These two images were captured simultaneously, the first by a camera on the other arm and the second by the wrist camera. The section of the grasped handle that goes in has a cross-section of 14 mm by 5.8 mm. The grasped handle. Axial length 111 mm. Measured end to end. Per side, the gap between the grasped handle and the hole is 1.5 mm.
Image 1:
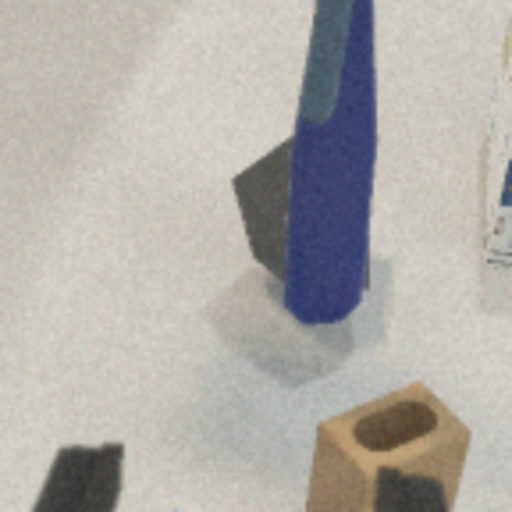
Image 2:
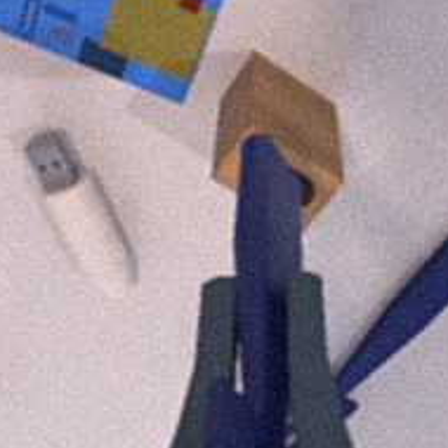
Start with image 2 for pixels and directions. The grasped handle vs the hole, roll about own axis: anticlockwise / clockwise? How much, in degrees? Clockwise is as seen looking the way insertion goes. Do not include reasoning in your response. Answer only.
22.1 degrees clockwise

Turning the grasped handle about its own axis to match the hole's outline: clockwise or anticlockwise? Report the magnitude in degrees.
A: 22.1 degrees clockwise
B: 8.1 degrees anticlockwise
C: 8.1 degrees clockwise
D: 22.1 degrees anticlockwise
D

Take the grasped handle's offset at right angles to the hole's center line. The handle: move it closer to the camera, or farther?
Farther

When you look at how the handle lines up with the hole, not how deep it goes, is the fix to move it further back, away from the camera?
Yes

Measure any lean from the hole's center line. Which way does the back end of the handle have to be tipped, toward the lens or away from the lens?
Away from the lens

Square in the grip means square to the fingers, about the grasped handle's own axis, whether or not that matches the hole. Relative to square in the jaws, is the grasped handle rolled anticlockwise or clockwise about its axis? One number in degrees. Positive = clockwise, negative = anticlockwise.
-29.3

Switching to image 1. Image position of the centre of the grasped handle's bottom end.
(321, 317)

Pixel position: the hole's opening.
(395, 425)

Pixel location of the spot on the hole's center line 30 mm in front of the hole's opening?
(419, 299)

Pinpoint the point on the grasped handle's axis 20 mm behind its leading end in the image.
(328, 225)

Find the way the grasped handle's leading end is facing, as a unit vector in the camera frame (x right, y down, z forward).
[-0.02, 0.80, 0.60]

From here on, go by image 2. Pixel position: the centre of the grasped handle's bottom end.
(271, 157)

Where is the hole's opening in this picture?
(278, 181)

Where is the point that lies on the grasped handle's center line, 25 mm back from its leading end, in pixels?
(269, 225)

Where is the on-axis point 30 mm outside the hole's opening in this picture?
(278, 262)

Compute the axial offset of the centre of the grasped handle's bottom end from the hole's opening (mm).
20

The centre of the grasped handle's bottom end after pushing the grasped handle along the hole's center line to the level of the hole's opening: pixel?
(271, 108)

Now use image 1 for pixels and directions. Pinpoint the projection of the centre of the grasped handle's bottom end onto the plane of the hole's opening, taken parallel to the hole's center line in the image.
(309, 401)
